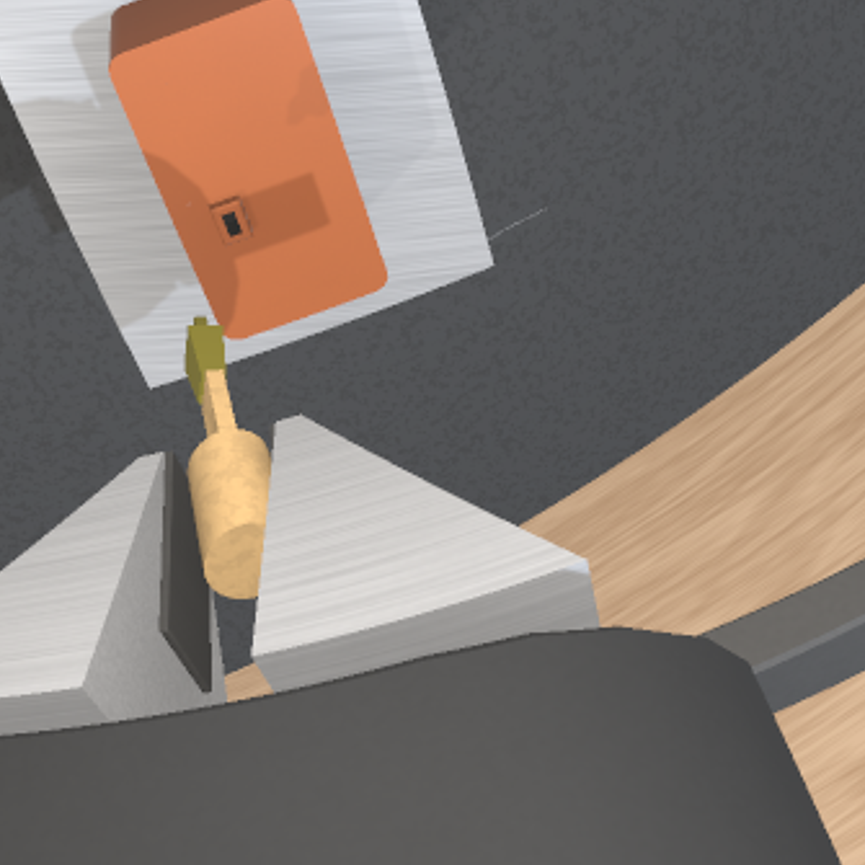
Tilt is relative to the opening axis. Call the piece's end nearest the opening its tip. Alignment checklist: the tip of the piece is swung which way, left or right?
left
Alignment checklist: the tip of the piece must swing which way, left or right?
right
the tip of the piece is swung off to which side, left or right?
left
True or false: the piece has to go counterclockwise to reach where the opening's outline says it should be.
True.
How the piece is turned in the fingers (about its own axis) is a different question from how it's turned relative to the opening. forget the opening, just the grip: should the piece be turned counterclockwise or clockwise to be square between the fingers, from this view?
counterclockwise
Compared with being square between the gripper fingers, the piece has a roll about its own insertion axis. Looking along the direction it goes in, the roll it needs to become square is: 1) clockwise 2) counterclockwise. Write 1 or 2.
2
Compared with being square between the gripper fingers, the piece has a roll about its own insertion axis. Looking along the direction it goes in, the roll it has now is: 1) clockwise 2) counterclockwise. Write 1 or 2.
1
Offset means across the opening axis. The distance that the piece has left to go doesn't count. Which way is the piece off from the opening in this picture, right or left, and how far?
Left, 7.7 mm
